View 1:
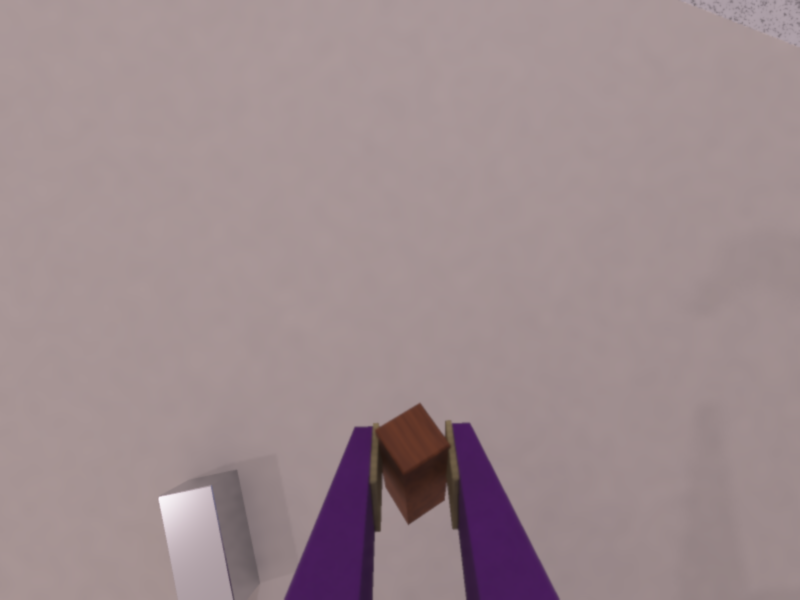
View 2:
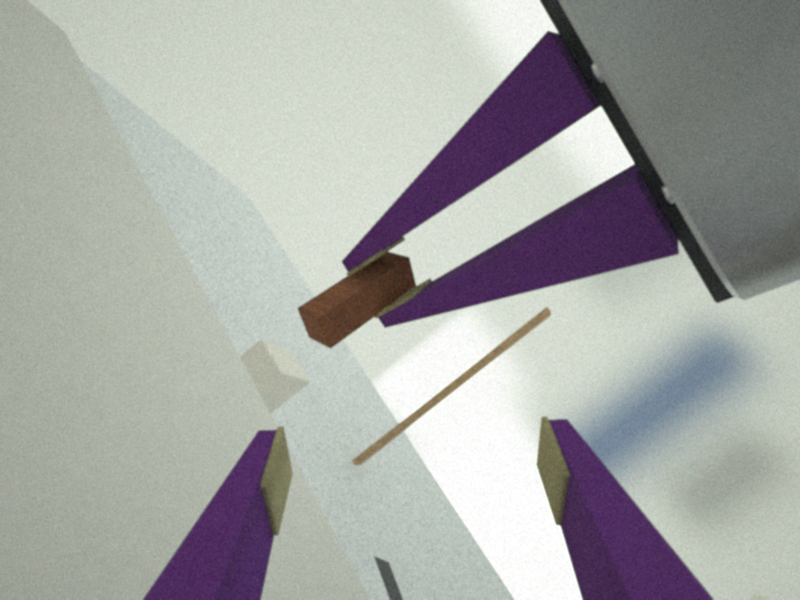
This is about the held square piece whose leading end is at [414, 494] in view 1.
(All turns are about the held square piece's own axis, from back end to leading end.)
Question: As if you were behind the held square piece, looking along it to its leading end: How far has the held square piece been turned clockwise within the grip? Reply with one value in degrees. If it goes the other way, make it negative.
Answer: -31
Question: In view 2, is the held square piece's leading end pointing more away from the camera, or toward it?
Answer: Toward
